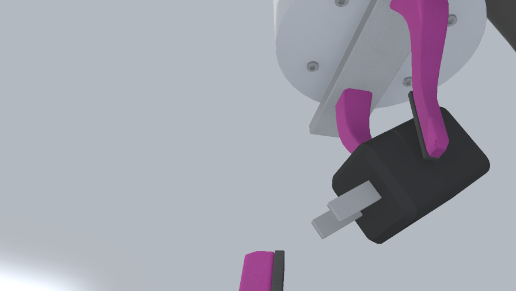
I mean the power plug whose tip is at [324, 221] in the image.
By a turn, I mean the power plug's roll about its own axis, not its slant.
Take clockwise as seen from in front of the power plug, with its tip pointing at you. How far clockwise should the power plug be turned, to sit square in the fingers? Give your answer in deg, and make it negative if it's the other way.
-5
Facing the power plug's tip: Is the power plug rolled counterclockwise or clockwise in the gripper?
Clockwise
